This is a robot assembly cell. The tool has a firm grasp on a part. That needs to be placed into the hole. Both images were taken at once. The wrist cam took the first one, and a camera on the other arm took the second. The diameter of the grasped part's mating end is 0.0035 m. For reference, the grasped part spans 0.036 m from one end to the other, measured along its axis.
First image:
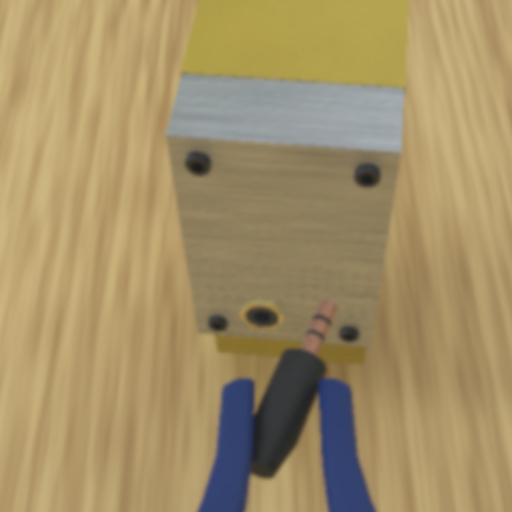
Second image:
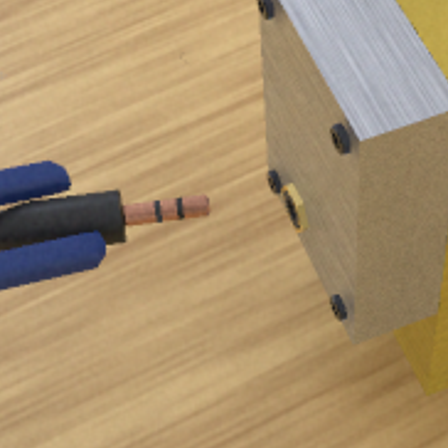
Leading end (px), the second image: [209, 204]
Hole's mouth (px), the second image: [291, 209]
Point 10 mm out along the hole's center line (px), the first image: [256, 352]
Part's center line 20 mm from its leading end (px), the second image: [85, 220]
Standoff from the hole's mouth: 20 mm
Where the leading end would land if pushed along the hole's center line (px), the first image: [336, 223]
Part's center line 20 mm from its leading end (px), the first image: [292, 390]
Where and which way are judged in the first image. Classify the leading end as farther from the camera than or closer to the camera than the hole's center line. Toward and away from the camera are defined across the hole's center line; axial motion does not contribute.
Closer
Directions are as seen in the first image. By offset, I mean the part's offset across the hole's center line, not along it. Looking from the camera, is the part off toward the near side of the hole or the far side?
Near side
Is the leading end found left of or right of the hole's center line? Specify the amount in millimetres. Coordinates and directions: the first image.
13 mm right
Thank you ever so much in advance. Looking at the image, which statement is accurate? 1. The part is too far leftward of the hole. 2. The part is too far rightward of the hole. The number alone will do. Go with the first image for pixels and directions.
2
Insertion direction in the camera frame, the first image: [0.10, -0.86, 0.50]
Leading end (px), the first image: [329, 303]
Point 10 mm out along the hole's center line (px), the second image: [242, 226]
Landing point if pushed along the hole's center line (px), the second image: [323, 165]
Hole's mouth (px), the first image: [262, 317]
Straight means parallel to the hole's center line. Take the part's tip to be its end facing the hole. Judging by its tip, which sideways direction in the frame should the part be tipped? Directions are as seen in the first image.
Left
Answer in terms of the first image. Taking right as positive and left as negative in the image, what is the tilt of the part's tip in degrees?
14.2°
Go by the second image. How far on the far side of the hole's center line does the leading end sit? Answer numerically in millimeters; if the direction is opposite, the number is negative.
-35
